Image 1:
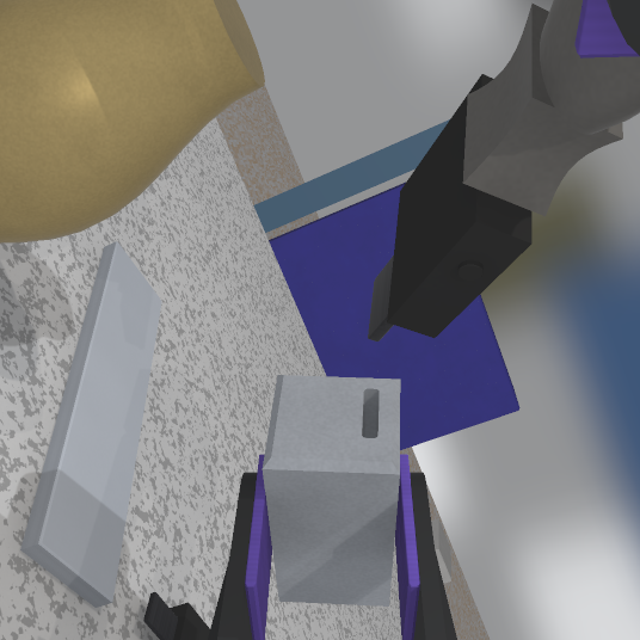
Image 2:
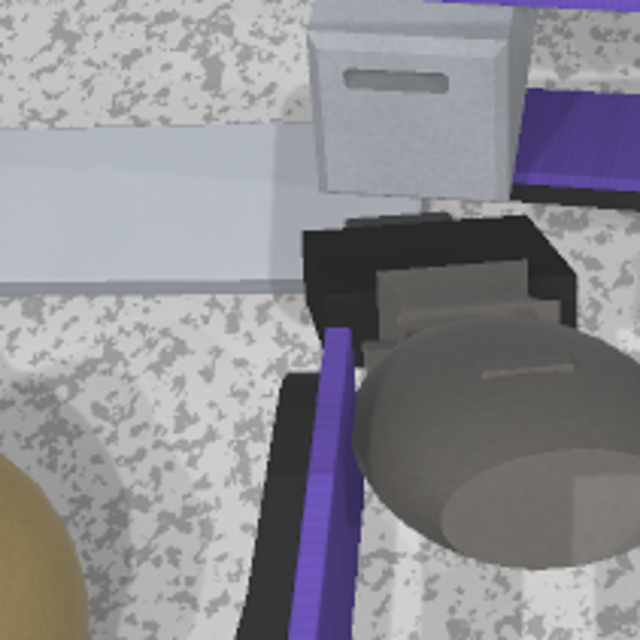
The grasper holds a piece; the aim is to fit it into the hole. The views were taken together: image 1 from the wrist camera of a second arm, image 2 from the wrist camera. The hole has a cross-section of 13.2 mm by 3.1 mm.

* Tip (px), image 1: (375, 310)
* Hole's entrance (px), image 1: (370, 412)
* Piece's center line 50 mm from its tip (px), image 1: (568, 80)
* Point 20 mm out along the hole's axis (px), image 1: (373, 333)
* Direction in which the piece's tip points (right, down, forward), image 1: [-0.38, 0.37, 0.85]
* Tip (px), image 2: (396, 222)
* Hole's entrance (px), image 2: (396, 81)
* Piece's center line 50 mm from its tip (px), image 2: (477, 362)
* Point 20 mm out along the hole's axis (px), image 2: (372, 178)
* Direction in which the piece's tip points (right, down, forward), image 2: [-0.21, -0.29, 0.94]
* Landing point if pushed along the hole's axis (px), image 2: (428, 81)
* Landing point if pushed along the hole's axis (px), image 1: (371, 428)
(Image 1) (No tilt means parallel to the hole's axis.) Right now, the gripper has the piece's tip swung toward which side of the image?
Left
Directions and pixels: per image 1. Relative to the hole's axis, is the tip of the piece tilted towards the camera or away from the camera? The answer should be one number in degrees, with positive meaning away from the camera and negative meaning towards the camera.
+18.1
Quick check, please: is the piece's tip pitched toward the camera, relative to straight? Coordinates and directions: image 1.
No
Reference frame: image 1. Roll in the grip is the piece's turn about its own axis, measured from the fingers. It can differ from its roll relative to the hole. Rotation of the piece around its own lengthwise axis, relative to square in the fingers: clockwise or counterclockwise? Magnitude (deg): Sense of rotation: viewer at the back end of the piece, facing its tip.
Counterclockwise, 1.6°
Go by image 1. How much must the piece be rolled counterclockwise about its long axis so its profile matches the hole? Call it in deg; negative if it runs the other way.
0.0
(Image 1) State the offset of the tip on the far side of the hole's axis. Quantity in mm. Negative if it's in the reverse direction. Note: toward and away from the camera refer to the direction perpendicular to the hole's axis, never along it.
-4
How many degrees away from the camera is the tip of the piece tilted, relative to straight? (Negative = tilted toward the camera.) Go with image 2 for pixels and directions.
27.3°
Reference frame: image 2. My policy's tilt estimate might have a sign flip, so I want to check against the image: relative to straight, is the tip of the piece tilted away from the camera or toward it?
The tip is tilted away from the camera.
